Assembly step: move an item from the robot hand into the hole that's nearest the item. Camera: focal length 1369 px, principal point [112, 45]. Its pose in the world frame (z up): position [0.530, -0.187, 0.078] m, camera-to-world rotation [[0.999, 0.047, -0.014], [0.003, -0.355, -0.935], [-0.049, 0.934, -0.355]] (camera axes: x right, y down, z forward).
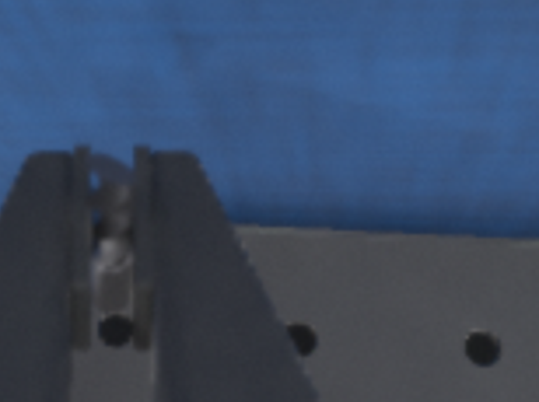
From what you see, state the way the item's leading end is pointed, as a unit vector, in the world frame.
[0.00, -1.00, 0.00]

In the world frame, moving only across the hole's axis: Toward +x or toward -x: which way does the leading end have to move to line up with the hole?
+x

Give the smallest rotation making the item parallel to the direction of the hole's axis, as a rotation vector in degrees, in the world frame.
[0, 0, 0]

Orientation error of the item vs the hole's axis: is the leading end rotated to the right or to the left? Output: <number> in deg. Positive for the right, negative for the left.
0
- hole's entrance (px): [116, 329]
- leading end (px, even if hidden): [110, 294]
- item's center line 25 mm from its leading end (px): [110, 248]
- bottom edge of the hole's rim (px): [116, 347]
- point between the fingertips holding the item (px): [112, 177]
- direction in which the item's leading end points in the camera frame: [0.00, 0.36, 0.93]

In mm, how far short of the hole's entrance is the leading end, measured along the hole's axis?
Hard to tell when looking along the axis: roughly 20 to 40 mm. A side view would settle it.
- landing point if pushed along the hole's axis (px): [110, 331]
